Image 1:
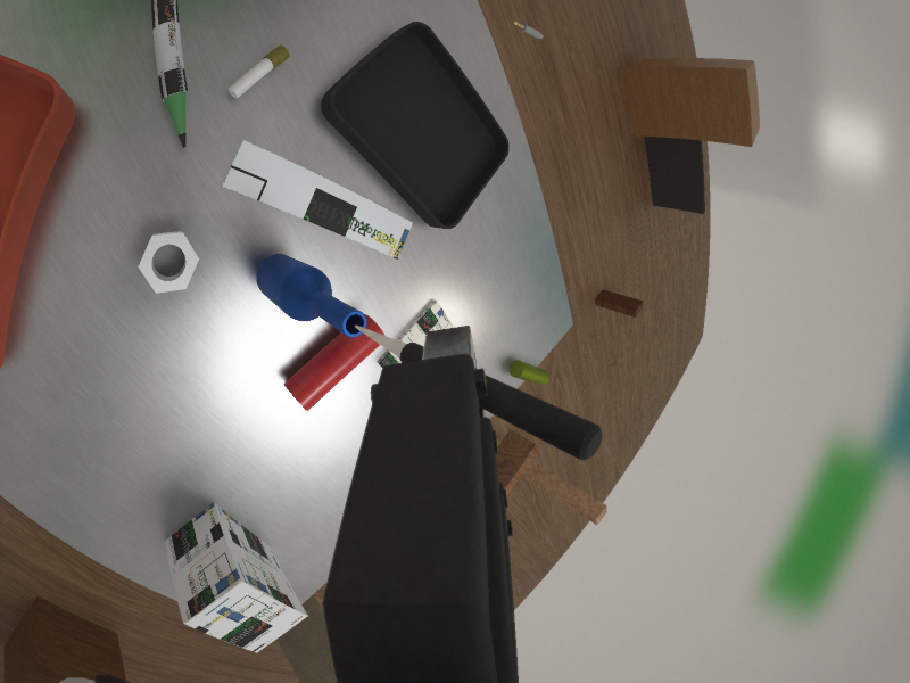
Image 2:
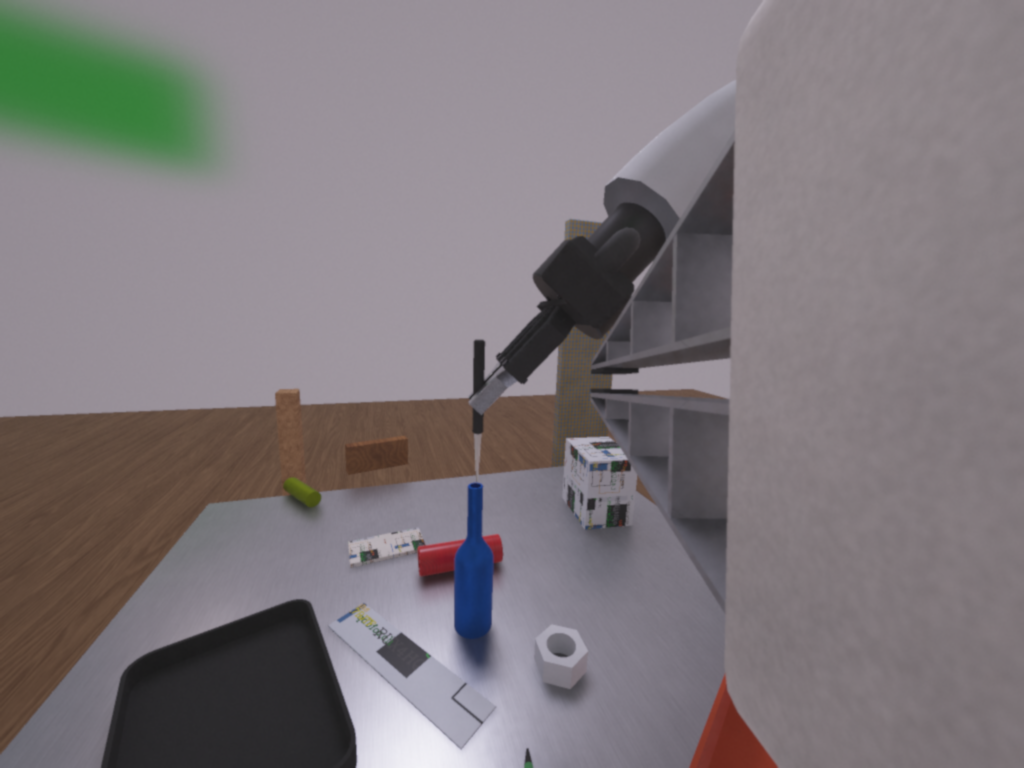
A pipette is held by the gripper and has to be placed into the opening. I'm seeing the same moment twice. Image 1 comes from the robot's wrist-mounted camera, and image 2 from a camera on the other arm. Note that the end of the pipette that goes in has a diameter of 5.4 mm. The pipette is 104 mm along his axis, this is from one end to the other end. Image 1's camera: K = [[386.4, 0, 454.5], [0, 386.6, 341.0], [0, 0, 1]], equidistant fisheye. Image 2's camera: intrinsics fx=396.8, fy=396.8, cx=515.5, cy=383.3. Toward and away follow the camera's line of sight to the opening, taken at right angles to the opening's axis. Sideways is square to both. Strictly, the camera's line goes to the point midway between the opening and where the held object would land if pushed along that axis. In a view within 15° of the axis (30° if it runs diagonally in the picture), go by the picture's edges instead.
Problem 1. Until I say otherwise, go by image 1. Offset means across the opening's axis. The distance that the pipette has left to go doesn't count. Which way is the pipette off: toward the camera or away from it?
Toward the camera, 1.1 mm.
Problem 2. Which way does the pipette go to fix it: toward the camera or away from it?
Away from the camera, 1.1 mm.
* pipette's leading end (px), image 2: x=476, y=481
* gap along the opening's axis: 3.4 mm
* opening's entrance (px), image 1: x=354, y=324
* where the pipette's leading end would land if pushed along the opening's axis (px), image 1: x=352, y=324
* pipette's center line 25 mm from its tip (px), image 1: x=387, y=342
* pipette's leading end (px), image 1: x=356, y=326
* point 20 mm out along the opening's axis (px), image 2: x=475, y=459
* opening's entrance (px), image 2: x=475, y=485
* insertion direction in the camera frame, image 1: [-0.65, -0.31, 0.70]
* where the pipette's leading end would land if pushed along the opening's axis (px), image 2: x=476, y=486
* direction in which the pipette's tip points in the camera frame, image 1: [-0.64, -0.25, 0.73]
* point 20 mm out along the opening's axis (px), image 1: x=379, y=339
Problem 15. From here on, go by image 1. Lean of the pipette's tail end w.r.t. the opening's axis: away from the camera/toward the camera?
toward
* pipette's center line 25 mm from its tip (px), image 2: x=477, y=449
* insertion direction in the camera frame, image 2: [-0.04, 0.98, 0.19]
